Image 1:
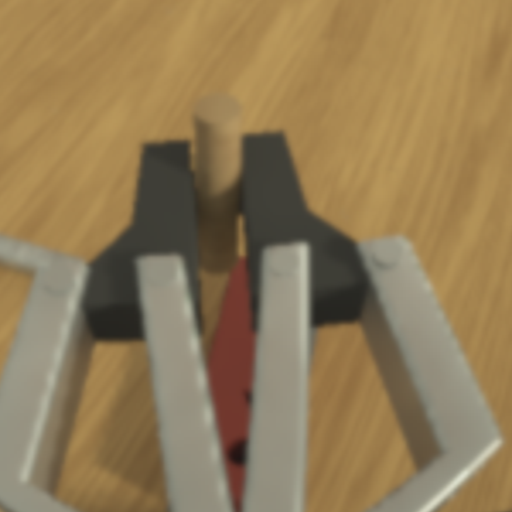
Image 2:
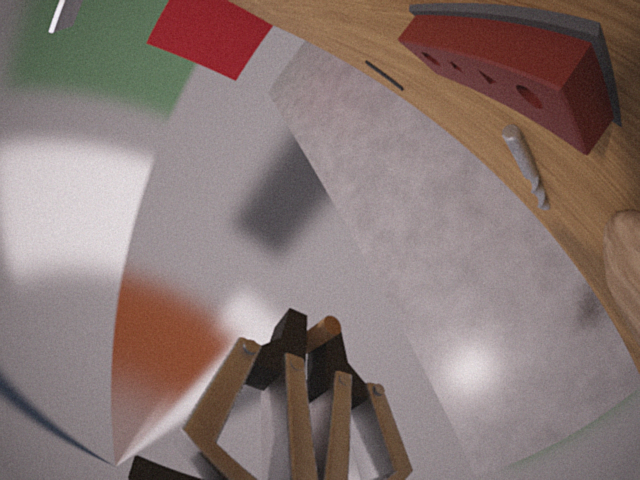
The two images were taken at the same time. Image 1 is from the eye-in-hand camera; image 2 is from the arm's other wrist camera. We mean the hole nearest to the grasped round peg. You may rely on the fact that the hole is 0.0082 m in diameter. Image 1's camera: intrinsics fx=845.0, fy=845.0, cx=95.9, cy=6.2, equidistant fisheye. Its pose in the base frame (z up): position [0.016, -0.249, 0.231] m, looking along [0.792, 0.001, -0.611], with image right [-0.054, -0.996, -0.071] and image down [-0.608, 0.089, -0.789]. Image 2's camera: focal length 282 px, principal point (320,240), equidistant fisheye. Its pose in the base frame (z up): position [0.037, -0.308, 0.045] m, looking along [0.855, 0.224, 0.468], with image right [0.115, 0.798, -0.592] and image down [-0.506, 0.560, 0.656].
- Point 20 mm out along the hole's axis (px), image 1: (240,421)
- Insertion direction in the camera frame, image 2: [0.53, -0.68, -0.51]
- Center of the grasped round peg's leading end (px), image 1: (217,259)
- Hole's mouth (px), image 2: (529,96)
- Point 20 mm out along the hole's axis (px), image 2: (482,156)
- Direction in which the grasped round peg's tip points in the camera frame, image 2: [0.56, -0.61, -0.56]
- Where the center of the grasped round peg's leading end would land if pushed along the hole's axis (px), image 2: (536,105)
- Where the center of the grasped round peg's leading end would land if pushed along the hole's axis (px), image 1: (229,452)
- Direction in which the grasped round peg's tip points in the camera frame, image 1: [0.09, 0.85, 0.52]
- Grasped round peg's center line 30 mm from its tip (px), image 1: (217,133)
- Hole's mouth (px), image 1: (241,451)
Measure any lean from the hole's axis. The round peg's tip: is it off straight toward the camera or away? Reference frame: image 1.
Toward, by 5°.
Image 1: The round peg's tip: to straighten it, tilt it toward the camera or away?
Away, by 5°.
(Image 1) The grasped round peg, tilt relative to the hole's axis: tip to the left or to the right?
Left
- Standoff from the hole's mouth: 89.8 mm
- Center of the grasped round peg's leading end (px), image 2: (332,324)
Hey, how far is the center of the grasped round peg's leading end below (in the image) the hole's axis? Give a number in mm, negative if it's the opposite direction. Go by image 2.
+2.5
